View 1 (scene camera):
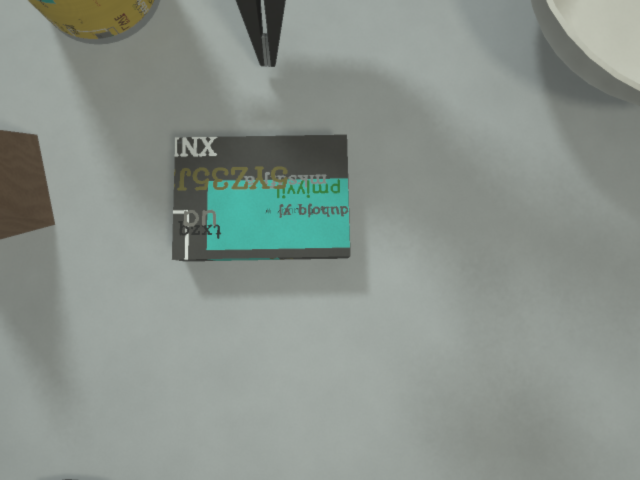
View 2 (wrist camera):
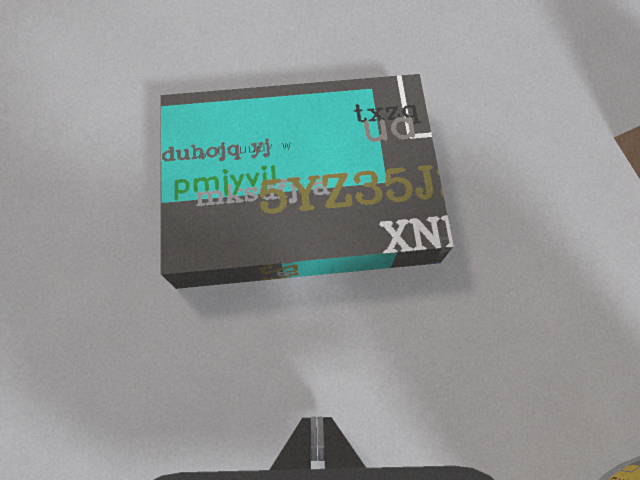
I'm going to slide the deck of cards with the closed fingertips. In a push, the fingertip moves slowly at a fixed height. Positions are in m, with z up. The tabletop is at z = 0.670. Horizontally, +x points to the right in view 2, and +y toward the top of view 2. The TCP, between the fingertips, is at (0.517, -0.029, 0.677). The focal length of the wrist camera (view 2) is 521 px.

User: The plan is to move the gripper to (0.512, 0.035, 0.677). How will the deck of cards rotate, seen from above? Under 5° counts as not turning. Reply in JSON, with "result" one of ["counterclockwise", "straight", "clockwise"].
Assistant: {"result": "straight"}

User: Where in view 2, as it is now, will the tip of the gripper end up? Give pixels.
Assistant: (301, 225)

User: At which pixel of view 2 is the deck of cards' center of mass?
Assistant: (300, 179)

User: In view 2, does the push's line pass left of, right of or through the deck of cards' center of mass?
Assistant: Through it
